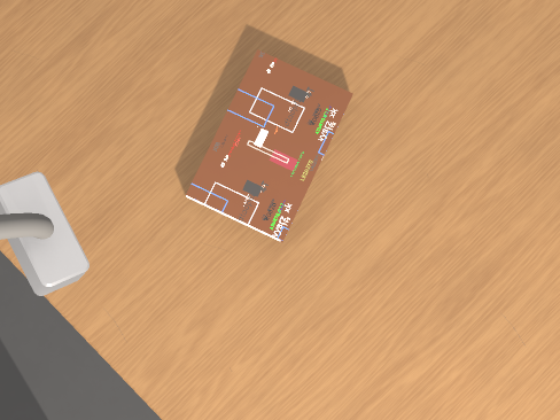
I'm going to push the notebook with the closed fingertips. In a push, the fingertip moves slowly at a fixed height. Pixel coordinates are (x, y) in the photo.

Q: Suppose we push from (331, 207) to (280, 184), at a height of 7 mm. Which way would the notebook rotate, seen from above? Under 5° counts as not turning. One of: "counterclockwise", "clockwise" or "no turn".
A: clockwise
